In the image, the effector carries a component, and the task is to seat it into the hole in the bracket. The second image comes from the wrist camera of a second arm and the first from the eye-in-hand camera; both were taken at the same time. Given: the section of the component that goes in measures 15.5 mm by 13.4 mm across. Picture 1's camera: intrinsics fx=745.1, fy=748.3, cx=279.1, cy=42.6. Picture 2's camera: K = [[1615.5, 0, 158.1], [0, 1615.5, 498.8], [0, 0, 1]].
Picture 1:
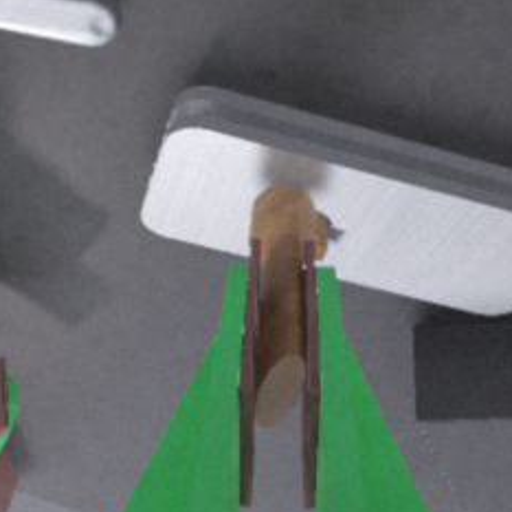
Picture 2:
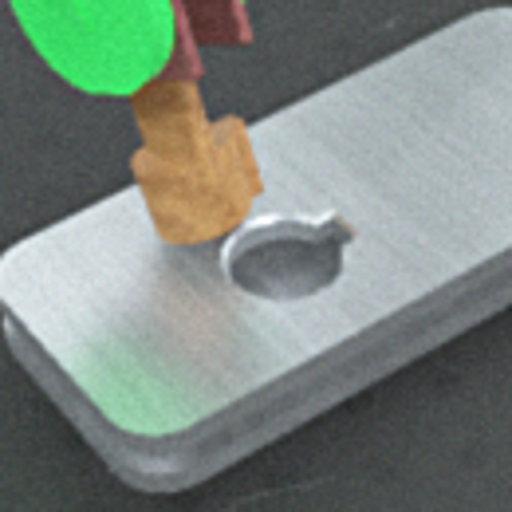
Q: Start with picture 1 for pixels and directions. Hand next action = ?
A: Tilt the component's tail end 3° to the left and 21° further from the camera, pivoting on its tip. Shift the component 3.3 mm to the right and 10.7 mm further from the camera. Then slide it straight in.
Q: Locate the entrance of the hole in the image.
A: [297, 227]
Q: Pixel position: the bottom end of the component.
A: [283, 210]
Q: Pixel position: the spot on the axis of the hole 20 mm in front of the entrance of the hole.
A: [290, 313]
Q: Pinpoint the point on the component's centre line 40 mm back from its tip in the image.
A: [280, 363]
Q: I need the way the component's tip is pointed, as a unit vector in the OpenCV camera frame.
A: [0.02, -0.40, 0.92]
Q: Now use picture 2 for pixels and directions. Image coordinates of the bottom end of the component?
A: [204, 219]
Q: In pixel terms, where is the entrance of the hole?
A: [284, 256]
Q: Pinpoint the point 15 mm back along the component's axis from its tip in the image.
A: [169, 116]
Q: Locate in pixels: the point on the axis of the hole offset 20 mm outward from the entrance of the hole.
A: [279, 135]
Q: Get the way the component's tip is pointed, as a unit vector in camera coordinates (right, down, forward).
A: [0.31, 0.78, 0.54]
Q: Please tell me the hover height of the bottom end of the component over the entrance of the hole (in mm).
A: 3.2 mm
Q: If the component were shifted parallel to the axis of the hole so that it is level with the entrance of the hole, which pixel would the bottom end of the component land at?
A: [206, 237]
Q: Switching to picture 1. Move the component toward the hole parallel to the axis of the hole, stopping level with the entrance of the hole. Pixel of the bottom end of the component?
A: [284, 197]
